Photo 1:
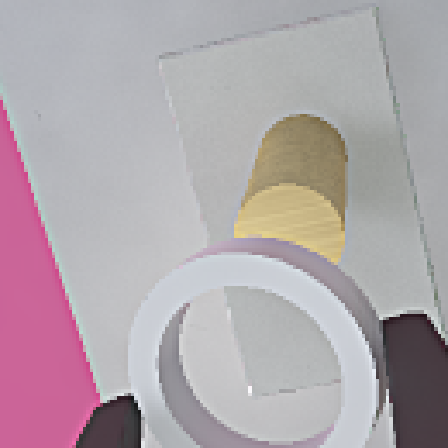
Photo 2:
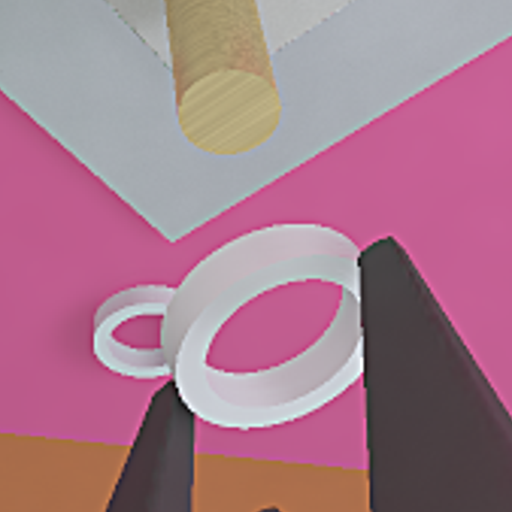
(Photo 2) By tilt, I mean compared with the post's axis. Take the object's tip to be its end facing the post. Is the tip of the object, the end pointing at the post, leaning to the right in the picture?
No
